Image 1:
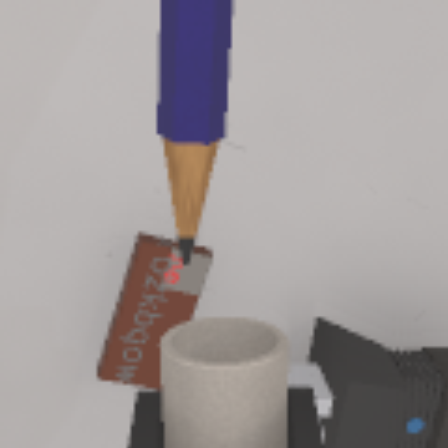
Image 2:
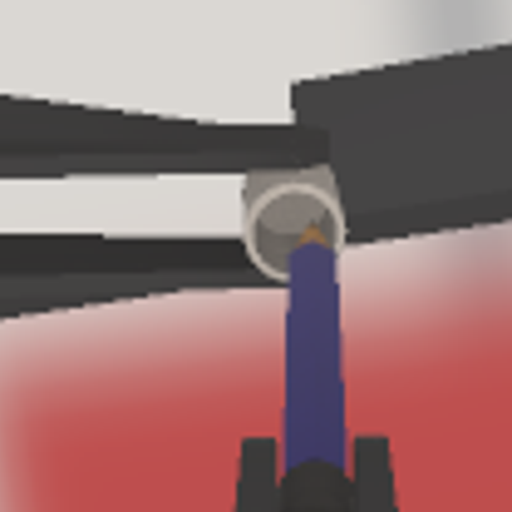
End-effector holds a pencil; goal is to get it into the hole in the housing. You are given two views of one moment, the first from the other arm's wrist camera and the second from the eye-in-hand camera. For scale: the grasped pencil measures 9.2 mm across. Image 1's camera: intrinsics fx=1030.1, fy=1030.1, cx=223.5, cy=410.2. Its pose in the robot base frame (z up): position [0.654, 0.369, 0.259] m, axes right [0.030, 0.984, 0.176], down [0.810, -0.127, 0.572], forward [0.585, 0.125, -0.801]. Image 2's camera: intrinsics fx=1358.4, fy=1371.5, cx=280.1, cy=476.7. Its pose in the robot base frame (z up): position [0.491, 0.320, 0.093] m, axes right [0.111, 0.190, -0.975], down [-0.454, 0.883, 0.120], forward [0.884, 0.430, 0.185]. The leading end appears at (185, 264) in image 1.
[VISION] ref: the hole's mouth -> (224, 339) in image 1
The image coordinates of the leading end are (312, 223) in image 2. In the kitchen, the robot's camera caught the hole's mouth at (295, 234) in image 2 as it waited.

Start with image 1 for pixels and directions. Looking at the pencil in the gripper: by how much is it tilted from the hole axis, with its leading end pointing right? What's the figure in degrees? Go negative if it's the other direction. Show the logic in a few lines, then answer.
Leading end at (185, 264)
30 mm back along its center line: (194, 48)
If it were straight, that would be at (178, 45)
The difference has a component of 16.6 px right
At about 7.69 px/mm, that's 16.6 / 7.69 = 2.2 mm
Its rear end leans asin(2.2 / 30) = 4° that way, so its leading end points left
Answer: -4
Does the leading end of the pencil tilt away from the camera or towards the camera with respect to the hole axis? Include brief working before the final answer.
If it were straight, the pencil would be seen about 71° from end-on
It's seen about 68° from end-on
Its rear end leans 71 - 68 = 3° towards the camera, so its leading end points away from the camera
Answer: away
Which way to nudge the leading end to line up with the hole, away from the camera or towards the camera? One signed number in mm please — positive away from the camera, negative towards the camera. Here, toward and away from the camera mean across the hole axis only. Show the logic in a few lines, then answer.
Image 1: leading end at (185, 264), hole at (224, 339)
Image 2: leading end at (312, 223), hole at (295, 234)
Let g be the gap along the axis, d the offset away from image 1's camera, and s the offset to the right in image 1
s ≈ -5.3 mm
In image 1 it looks 10.9 mm out along the axis: 0.92 g + 0.4 d + 0.01 s = 10.9
In image 2 it looks 3.3 mm across the axis (right is positive): 0.99 d - 0.1 s = 3.3
Solving: g = 10.7 mm, d = 2.8 mm
Answer: -2.8
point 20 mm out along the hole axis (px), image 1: (222, 206)
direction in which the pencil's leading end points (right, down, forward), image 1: [-0.06, 0.86, 0.50]
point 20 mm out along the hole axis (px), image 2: (300, 270)
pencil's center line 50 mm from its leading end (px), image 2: (313, 353)
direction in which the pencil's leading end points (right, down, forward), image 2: [0.01, -0.53, 0.85]
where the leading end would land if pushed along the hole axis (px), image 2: (308, 205)
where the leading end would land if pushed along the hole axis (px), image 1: (187, 333)
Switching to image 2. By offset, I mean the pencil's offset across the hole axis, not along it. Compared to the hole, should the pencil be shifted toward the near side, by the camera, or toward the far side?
Toward the far side, 5.0 mm.
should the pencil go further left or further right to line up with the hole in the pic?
further left
